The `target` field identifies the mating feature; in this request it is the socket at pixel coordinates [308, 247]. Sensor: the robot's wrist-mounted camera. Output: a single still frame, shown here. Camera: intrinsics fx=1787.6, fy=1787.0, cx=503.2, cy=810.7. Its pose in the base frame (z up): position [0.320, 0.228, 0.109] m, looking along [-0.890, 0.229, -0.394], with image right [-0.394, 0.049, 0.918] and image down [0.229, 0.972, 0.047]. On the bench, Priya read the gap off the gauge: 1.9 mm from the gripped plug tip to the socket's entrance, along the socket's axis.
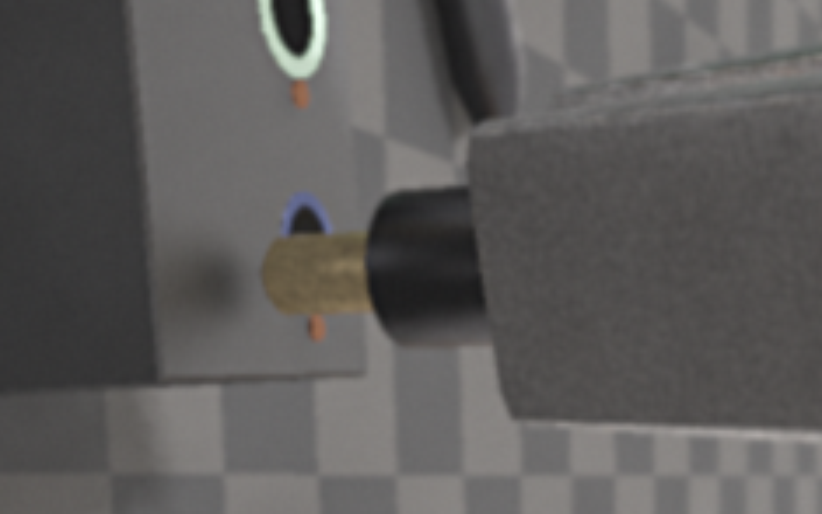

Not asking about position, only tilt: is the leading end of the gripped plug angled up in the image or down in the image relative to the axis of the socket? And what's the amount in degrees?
1 degree up
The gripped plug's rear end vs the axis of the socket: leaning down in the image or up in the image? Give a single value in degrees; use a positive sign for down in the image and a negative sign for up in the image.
+1
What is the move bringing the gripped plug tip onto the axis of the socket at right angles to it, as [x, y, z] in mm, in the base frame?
[-8.4, -2.5, 0.0]
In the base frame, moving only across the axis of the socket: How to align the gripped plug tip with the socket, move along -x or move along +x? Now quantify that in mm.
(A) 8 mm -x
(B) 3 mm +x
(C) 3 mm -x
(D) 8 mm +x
A
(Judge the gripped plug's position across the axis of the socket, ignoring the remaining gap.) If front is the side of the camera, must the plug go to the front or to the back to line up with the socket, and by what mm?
To the back, 9 mm.
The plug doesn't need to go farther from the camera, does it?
Yes, it does.
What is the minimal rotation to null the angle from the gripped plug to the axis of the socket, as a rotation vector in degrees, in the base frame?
[2, -6, 0]
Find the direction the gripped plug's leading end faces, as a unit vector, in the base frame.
[-0.11, -0.03, -0.99]
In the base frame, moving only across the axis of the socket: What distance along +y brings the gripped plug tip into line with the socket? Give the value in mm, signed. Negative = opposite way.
-3
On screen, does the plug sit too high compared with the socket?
No
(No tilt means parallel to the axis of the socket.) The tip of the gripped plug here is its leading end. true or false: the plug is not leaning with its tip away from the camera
false
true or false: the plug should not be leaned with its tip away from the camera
true
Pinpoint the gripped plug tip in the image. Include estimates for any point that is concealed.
[277, 276]
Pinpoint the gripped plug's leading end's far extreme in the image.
[292, 275]
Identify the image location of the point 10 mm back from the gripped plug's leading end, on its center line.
[394, 270]
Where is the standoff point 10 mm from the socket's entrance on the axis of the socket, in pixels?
[426, 237]
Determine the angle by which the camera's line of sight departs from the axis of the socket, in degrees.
61
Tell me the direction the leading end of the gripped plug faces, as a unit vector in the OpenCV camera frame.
[-0.87, -0.10, 0.48]
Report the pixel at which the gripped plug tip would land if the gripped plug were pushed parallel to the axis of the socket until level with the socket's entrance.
[254, 278]
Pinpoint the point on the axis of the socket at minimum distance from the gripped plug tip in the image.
[330, 245]
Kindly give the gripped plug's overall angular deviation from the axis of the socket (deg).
6
